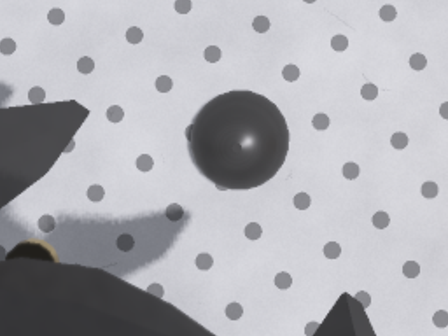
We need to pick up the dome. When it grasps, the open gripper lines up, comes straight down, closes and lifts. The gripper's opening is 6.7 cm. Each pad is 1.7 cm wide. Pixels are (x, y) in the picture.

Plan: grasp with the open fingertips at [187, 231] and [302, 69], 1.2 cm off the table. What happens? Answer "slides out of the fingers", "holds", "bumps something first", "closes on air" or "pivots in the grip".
slides out of the fingers
